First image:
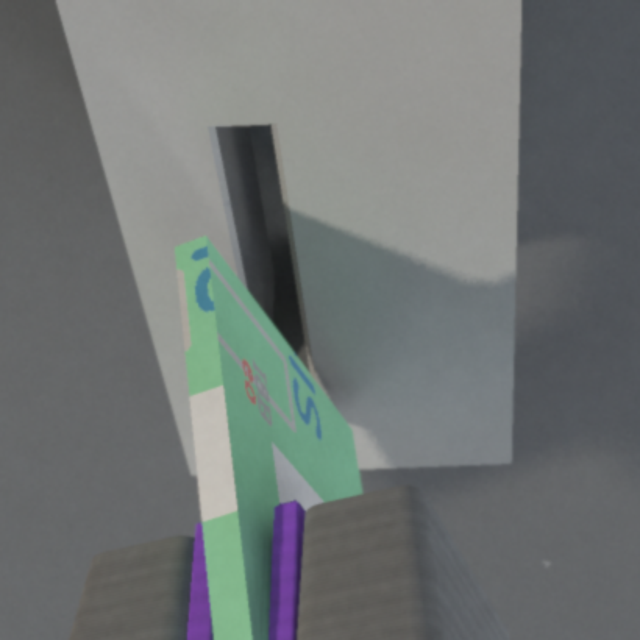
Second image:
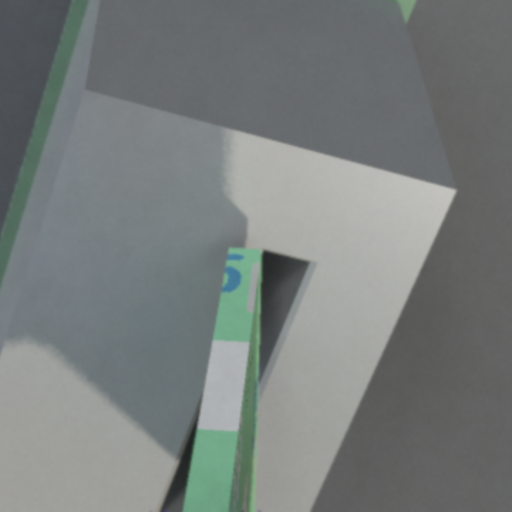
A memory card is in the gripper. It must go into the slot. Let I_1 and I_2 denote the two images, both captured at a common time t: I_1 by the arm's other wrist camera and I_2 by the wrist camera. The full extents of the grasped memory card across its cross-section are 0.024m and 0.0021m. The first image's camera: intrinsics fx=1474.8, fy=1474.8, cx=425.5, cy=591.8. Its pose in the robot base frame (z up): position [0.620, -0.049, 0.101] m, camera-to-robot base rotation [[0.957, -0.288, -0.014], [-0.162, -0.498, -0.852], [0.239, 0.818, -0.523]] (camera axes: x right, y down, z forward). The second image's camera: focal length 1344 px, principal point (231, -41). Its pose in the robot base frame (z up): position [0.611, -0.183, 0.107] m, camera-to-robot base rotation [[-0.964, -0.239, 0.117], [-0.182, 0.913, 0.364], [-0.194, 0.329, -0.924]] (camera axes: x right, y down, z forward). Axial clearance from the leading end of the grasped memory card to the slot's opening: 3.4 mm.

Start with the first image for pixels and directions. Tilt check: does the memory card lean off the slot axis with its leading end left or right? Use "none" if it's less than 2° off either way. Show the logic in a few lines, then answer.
Leading end at (272, 345)
10 mm back along its center line: (289, 471)
If it were straight, that would be at (266, 465)
The difference has a component of 23.1 px right
At about 15.85 px/mm, that's 23.1 / 15.85 = 1.5 mm
Its back end leans asin(1.5 / 10) = 9° that way, so its leading end points left
Answer: Left

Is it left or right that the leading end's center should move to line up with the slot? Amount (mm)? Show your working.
Leading end at (272, 345), slot at (269, 281)
Gap along the axis ≈ 3.4 mm
Pushed straight in, it lands at (274, 308)
Its miss has a component of 5.8 px right
Scale that way ≈ 14.97 px/mm
Offset = 5.8 / 14.97 = 0.4 mm
Answer: 0.4 mm left

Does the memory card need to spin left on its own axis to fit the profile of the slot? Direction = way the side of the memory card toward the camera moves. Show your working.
Across its leading end, its midline runs from (258, 350) to (286, 340)
Matched to the slot, that would run from (256, 347) to (287, 343)
So it's rolled about 17° left
Answer: No

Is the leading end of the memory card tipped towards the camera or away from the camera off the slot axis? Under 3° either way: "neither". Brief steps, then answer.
Leading end at (272, 345)
10 mm back along its center line: (289, 471)
If it were straight, that would be at (266, 465)
The difference has a component of 6.5 px away from the camera
At about 9.48 px/mm, that's 6.5 / 9.48 = 0.7 mm
Its back end leans asin(0.7 / 10) = 4° that way, so its leading end points towards the camera
Answer: Towards

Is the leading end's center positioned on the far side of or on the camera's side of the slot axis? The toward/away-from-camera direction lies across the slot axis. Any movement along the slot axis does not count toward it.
Far side
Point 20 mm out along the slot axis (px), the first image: (257, 528)
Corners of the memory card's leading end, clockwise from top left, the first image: (174, 244), (205, 233), (352, 427), (325, 436)
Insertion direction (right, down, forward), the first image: [-0.02, -0.85, 0.53]
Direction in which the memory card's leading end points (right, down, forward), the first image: [-0.15, -0.88, 0.45]
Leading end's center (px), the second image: (242, 406)
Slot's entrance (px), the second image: (229, 400)
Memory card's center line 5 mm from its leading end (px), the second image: (236, 453)
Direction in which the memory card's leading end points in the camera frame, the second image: [0.08, -0.28, 0.96]
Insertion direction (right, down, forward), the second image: [-0.02, -0.40, 0.92]
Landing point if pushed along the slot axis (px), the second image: (241, 372)

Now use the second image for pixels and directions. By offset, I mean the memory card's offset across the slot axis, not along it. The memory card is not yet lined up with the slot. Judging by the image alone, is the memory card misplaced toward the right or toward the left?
Toward the right

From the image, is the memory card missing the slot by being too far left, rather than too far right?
No
